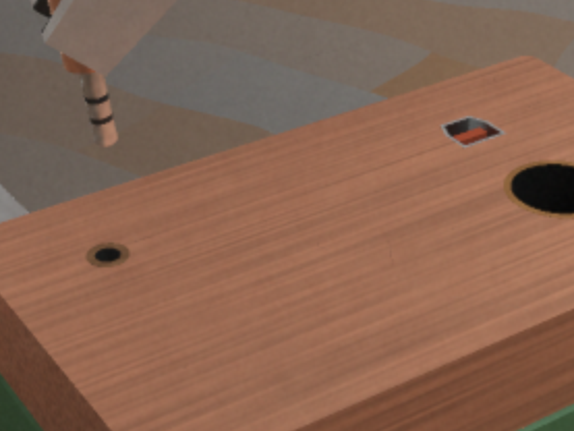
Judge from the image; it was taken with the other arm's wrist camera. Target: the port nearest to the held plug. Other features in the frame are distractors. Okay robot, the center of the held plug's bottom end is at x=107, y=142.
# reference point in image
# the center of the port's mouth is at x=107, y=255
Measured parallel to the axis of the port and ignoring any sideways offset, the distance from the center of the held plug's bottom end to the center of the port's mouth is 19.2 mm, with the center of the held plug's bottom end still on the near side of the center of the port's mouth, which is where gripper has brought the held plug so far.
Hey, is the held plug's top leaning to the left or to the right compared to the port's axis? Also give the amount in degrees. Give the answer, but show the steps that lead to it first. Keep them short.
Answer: Tip at x=107, y=142
10 mm back along its center line: x=94, y=85
If it were straight, that would be at x=100, y=83
The difference has a component of 6.9 px to the left
At about 6.88 px/mm, that's 6.9 / 6.88 = 1.0 mm
Its top leans asin(1.0 / 10) = 6° that way, so its tip points to the right
=> left, 6°
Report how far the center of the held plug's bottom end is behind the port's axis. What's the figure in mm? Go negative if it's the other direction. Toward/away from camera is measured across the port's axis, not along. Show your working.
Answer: Tip at x=107, y=142, port at x=107, y=255
Gap along the axis ≈ 19.2 mm
Pushed straight in, it lands at x=117, y=247
Its miss has a component of 6.3 px away from the viewer
Scale that way ≈ 3.48 px/mm
Offset = 6.3 / 3.48 = 1.8 mm
=> 1.8
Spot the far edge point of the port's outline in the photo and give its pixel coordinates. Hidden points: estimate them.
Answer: x=107, y=247
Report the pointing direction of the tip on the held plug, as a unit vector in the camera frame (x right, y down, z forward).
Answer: [0.09, 0.78, 0.61]
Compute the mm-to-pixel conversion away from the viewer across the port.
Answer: 3.5
